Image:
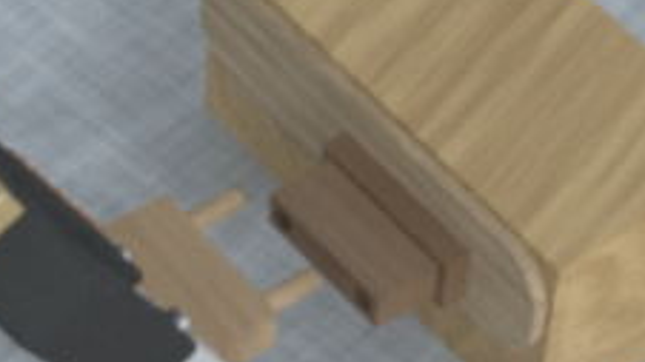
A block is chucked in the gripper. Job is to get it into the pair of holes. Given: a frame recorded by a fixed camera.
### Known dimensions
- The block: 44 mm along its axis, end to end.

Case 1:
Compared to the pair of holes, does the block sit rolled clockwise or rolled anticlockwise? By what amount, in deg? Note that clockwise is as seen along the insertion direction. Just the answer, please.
0°
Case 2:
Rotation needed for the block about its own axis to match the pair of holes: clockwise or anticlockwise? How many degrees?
0°
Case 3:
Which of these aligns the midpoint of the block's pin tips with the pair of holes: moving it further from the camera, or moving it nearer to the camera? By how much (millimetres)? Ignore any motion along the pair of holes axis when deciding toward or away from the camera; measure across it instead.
nearer, 9.6 mm
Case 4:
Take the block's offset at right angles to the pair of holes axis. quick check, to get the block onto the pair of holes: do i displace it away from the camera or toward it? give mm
toward the camera, 9.6 mm
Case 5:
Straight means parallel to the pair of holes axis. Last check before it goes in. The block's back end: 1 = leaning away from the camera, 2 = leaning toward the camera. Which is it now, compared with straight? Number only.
1
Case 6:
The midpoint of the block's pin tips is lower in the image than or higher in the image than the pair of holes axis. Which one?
higher
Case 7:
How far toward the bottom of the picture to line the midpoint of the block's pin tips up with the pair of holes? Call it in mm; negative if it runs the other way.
7.1
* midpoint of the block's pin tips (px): (277,236)
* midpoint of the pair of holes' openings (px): (322,260)
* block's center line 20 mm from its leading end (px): (179,290)
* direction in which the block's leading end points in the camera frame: [0.81, -0.45, 0.37]
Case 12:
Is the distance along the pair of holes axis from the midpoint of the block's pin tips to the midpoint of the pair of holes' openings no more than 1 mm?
yes
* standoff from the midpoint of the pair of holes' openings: 0.5 mm
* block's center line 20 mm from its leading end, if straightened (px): (181,290)
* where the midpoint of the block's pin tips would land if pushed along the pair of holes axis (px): (279,235)
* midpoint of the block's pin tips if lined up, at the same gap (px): (320,261)
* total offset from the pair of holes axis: 12.0 mm
